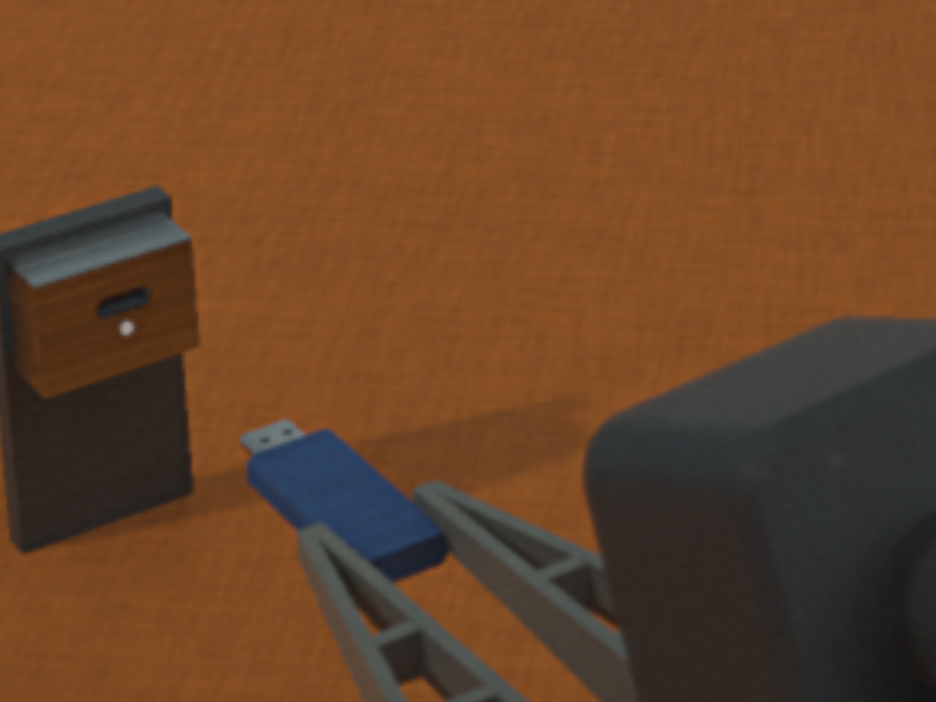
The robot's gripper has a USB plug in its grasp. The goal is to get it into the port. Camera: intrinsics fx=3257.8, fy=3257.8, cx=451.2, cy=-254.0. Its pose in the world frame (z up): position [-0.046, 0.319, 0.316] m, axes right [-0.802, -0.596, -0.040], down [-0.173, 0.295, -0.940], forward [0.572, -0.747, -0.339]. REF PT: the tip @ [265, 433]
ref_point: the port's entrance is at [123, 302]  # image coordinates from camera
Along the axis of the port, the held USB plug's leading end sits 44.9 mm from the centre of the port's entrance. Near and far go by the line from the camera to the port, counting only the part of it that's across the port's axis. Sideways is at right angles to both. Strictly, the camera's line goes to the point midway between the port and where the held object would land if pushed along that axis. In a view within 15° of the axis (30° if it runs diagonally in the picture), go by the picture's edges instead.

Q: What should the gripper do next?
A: It's lined up and straight, so push it straight in.
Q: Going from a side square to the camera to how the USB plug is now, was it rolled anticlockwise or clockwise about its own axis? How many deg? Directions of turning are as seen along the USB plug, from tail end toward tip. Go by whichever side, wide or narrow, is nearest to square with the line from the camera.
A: clockwise, 36°
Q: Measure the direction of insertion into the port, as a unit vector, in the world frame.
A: [0.93, -0.37, 0.00]
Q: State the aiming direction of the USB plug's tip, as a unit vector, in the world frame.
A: [0.93, -0.37, 0.00]
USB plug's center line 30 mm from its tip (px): [373, 533]
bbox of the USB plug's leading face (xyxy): [238, 419, 290, 448]
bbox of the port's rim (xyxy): [98, 288, 149, 316]
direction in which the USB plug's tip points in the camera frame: [-0.52, -0.27, 0.81]
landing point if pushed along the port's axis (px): [123, 302]
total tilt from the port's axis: 0°
